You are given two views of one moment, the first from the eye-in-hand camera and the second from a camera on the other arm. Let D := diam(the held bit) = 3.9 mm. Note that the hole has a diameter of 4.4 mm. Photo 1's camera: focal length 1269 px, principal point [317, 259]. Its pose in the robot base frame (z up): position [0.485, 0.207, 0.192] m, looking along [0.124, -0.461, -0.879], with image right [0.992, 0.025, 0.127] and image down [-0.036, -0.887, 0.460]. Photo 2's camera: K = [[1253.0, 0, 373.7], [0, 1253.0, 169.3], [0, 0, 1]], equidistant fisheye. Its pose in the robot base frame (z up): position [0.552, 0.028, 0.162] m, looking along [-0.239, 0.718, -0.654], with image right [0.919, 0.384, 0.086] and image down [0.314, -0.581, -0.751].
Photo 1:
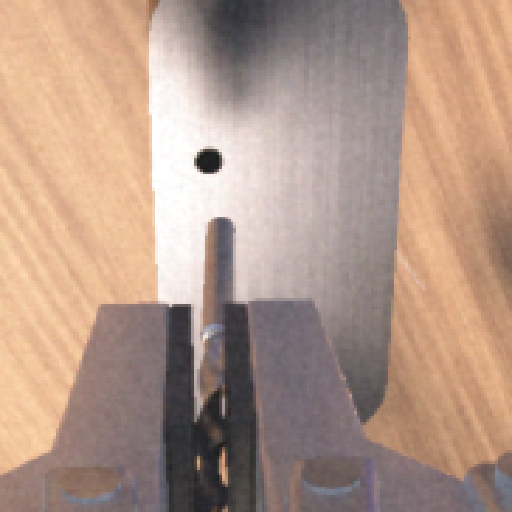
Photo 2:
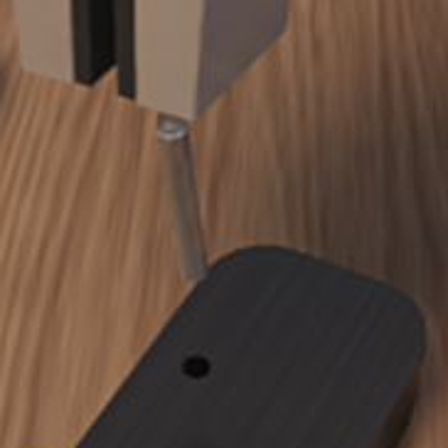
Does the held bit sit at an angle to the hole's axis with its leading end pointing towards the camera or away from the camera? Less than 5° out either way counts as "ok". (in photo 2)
ok
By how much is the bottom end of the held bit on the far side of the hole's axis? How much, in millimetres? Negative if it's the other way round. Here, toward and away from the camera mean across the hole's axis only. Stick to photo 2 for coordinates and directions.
-0.9
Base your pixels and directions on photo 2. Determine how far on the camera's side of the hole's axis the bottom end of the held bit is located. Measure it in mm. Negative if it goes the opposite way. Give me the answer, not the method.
0.9
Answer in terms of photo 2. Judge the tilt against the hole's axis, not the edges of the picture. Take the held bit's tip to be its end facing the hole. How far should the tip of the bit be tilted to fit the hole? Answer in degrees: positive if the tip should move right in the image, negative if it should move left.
-6°
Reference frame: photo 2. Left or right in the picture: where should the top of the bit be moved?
Right
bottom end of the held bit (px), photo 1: [221, 227]
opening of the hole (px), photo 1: [209, 161]
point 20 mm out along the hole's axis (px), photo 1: [216, 219]
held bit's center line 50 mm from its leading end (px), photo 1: [211, 473]
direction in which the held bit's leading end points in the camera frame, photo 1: [-0.05, -0.51, 0.86]
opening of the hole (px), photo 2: [196, 367]
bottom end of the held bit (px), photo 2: [194, 273]
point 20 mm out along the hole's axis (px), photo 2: [194, 273]
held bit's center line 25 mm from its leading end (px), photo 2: [172, 134]
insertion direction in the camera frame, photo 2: [-0.09, 0.75, 0.65]
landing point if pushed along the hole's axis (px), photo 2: [197, 371]
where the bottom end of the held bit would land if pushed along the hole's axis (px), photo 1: [212, 165]
